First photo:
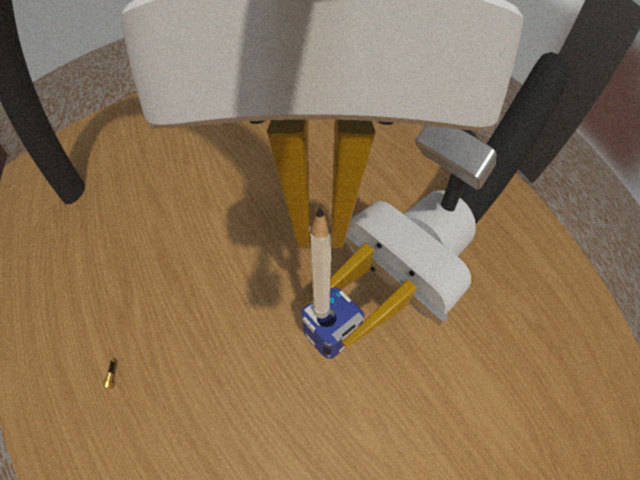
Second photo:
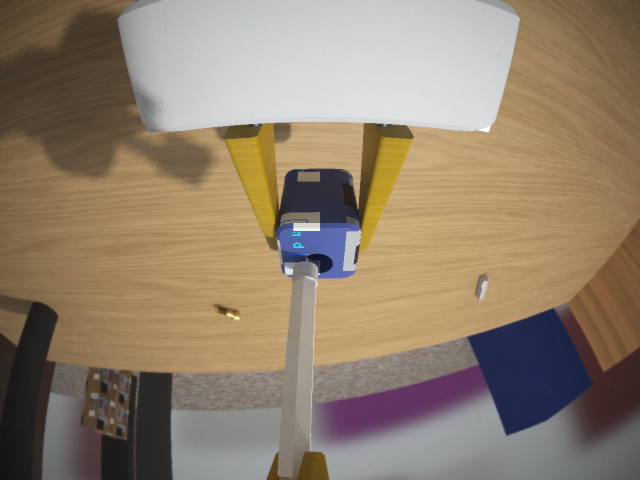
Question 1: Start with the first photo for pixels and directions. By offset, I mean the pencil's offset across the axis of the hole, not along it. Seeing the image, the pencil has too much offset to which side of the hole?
The left
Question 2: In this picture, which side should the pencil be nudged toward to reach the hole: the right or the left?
It should be nudged toward the right.
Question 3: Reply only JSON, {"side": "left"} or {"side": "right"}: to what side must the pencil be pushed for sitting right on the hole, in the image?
{"side": "right"}
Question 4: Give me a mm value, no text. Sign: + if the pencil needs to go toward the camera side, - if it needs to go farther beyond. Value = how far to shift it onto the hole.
4
